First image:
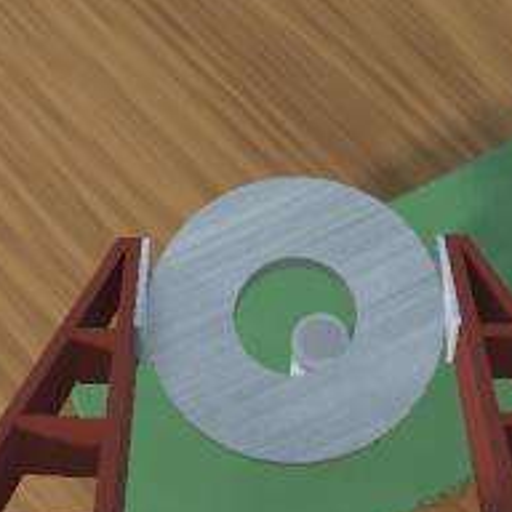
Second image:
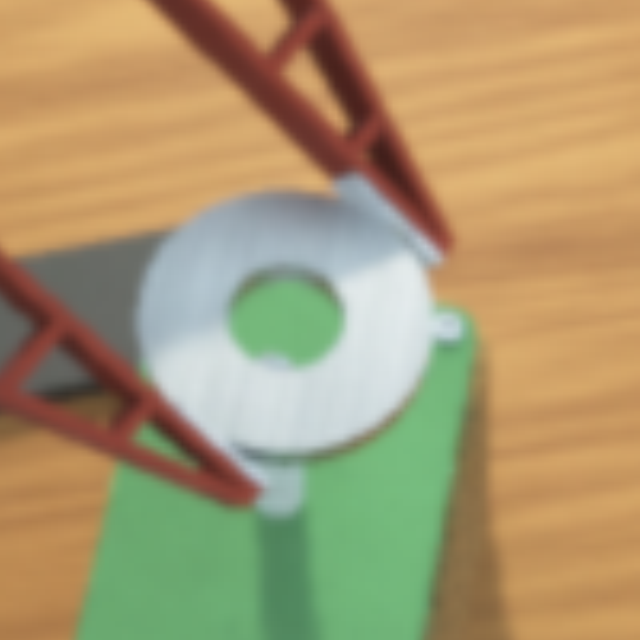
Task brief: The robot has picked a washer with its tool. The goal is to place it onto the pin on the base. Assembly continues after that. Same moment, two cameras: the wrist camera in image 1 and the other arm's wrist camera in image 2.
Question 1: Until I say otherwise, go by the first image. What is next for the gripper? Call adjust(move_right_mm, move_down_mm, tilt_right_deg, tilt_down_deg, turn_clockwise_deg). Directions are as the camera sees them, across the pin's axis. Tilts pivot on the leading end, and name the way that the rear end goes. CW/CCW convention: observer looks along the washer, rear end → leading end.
adjust(3.9, 0.3, 1, 0, 0)
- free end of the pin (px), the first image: [320, 339]
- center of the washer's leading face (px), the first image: [295, 324]
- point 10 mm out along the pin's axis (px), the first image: [322, 323]
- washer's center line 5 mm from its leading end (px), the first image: [295, 315]
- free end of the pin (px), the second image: [270, 378]
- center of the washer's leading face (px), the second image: [286, 334]
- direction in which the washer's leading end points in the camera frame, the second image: [-0.08, 0.32, 0.94]
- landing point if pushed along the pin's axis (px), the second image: [288, 360]
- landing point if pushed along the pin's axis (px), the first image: [294, 337]
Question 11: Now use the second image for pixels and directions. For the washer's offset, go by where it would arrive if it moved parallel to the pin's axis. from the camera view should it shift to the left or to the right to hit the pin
to the left
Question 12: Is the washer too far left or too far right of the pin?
right
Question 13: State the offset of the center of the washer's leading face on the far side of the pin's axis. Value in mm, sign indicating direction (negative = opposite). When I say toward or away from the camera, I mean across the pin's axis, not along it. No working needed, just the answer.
2.9
